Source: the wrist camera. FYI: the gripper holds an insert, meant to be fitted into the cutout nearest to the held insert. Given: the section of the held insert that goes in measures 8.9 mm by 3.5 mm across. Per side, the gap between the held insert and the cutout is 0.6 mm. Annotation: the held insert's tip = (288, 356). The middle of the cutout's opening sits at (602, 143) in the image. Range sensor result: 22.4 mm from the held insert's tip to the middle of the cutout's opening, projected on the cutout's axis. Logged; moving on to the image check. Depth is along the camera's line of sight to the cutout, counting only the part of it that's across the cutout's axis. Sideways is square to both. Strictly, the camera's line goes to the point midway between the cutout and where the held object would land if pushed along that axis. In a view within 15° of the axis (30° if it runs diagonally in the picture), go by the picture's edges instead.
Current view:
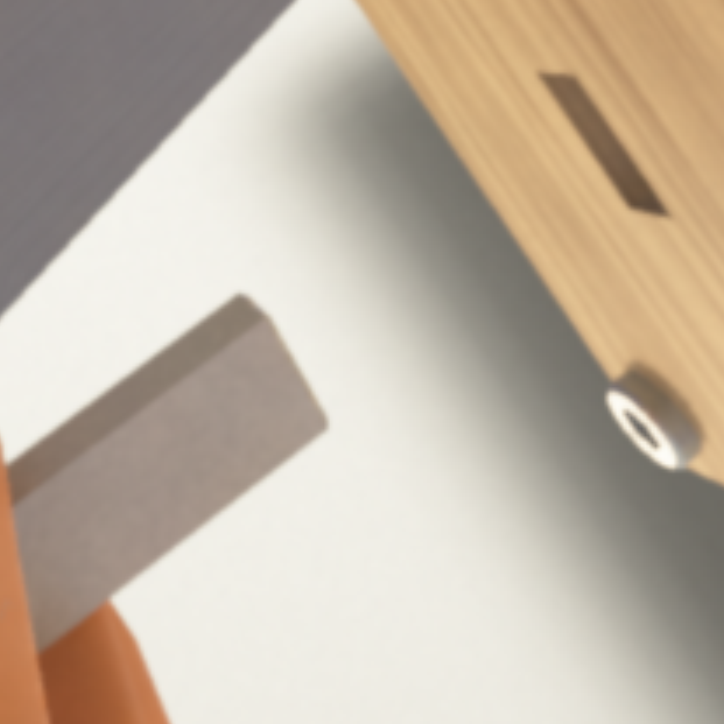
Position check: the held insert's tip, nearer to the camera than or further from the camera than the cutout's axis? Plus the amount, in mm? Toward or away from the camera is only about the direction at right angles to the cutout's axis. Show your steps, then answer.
Tip at (288, 356), cutout at (602, 143)
Gap along the axis ≈ 22.4 mm
Pushed straight in, it lands at (563, 138)
Its miss has a component of 25.3 px further from the camera
Scale that way ≈ 5.84 px/mm
Offset = 25.3 / 5.84 = 4.3 mm
=> Further, 4.3 mm

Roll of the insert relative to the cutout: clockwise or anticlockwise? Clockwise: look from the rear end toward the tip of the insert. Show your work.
Across its tip, its midline runs from (257, 300) to (319, 410)
Matched to the cutout, that would run from (248, 293) to (329, 419)
So it's rolled about 18° clockwise
=> Clockwise
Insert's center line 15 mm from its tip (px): (85, 510)
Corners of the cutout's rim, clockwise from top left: (535, 71), (575, 75), (673, 219), (629, 209)
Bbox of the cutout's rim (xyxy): [535, 71, 673, 219]
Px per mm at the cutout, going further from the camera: 6.1
